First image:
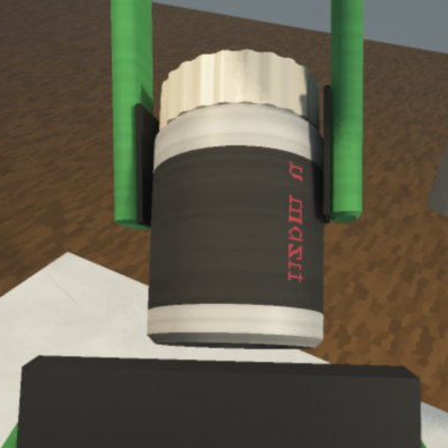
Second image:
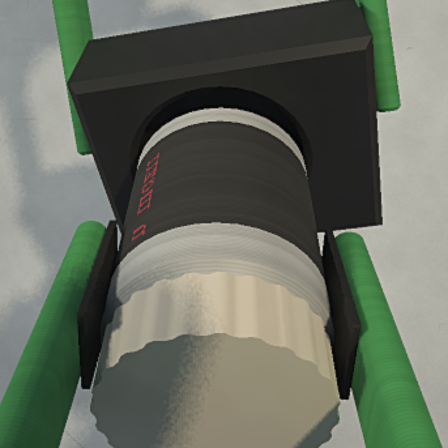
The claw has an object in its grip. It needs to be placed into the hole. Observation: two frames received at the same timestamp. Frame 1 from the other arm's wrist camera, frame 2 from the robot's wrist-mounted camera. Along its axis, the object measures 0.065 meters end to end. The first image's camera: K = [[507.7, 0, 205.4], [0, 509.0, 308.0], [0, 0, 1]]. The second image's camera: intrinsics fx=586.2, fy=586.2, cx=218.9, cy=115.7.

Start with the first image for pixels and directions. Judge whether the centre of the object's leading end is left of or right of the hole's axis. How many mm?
0.2 mm left

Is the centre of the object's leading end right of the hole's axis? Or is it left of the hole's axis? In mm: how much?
0.2 mm left

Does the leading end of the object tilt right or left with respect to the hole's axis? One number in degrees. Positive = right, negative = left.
0
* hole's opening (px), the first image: [234, 361]
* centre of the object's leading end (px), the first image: [233, 346]
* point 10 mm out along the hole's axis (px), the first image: [235, 321]
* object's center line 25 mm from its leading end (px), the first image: [236, 246]
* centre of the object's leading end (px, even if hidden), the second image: [221, 175]
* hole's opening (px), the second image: [220, 167]
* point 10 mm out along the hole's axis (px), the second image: [220, 190]
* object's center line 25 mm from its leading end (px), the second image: [219, 244]
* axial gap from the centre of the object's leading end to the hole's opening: 3.8 mm
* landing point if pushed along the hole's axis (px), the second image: [221, 167]
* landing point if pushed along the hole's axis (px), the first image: [233, 361]
